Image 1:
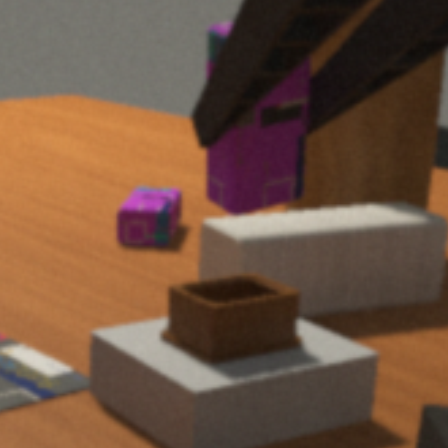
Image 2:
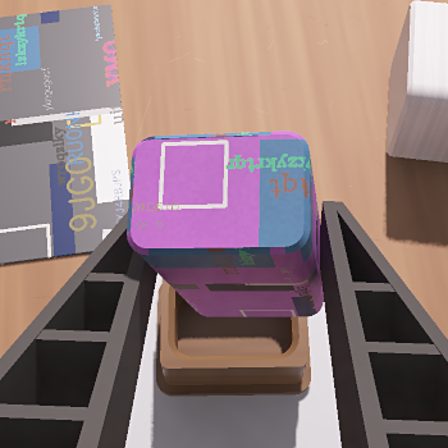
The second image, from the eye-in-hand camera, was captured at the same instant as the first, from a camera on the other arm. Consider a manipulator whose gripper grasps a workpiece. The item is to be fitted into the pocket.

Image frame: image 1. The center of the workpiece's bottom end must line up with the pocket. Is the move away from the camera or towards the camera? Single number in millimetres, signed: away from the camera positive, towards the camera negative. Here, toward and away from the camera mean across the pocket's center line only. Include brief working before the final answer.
Image 1: lower end at [254, 198], pocket at [234, 288]
Image 2: lower end at [258, 272], pocket at [233, 313]
Let g be the gap along the axis, d the offset away from image 1's camera, and s the offset to the right in image 1
s ≈ 4.3 mm
In image 1 it looks 25.8 mm out along the axis: 0.96 g + 0.28 d = 25.8
In image 2 it looks 7.7 mm out along the axis: 0.33 g + 0.77 d - 0.54 s = 7.7
Solving: g = 26.4 mm, d = 1.7 mm
=> -1.7
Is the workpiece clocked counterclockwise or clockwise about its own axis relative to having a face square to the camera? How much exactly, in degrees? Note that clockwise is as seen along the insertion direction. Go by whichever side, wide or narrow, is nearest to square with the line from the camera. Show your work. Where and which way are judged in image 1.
Across its lower end, its midline runs from [220, 207] to [288, 188]
Square to the camera, that would run from [213, 197] to [295, 198]
So it's rolled about 34° counterclockwise
=> 34° counterclockwise
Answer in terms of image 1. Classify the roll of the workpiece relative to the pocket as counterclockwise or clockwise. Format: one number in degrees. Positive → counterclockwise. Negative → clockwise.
-3
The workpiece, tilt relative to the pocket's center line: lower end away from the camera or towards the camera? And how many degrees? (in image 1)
12° away
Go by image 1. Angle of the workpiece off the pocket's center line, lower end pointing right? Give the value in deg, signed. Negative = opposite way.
2
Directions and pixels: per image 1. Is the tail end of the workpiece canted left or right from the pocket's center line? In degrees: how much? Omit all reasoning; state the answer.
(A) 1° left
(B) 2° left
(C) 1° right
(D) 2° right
B
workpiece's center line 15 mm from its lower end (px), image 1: [256, 147]
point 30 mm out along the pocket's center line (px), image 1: [239, 185]
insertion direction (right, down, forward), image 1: [0.00, 0.93, 0.38]
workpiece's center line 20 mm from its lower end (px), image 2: [244, 245]
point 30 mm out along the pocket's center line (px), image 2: [233, 260]
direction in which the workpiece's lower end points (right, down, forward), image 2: [0.16, 0.30, 0.94]
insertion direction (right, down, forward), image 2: [0.01, 0.45, 0.89]
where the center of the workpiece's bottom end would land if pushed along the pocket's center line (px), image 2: [254, 317]
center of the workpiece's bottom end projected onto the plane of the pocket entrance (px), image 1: [249, 287]
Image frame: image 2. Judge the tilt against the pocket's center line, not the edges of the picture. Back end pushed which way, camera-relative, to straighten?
Away from the camera.
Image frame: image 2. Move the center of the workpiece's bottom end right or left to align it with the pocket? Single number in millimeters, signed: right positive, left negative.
-4.7
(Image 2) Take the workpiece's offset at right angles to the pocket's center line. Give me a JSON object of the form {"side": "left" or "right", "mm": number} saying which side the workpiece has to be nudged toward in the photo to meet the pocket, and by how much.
{"side": "left", "mm": 4.7}
